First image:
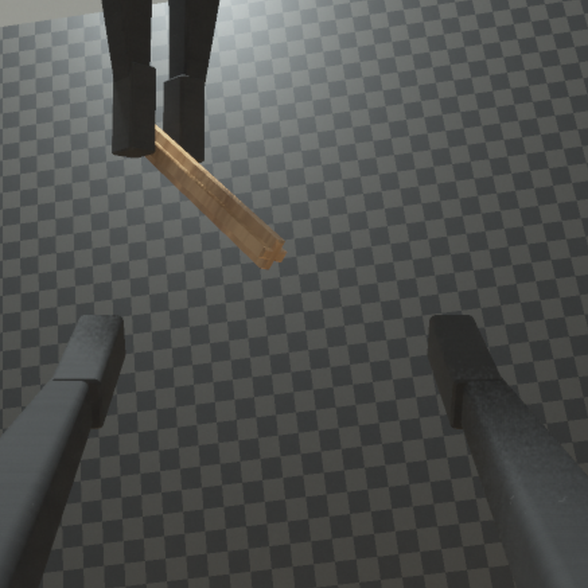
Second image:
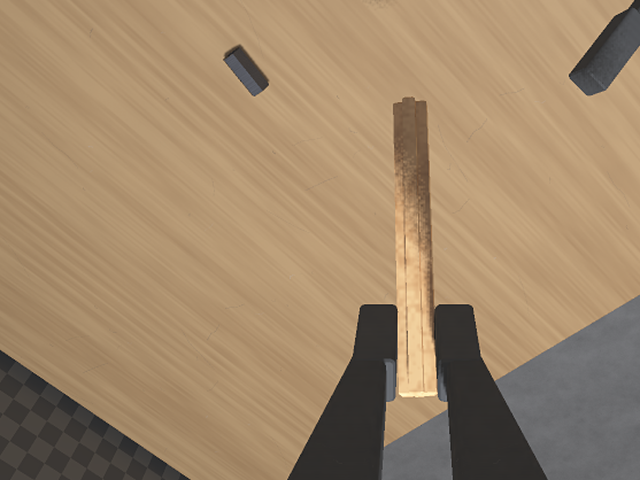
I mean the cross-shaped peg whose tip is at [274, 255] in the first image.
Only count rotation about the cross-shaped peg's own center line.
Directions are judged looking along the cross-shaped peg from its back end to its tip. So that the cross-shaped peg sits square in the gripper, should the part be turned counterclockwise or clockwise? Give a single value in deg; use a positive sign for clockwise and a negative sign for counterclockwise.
7

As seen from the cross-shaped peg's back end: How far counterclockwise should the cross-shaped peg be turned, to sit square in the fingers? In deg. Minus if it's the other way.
-7
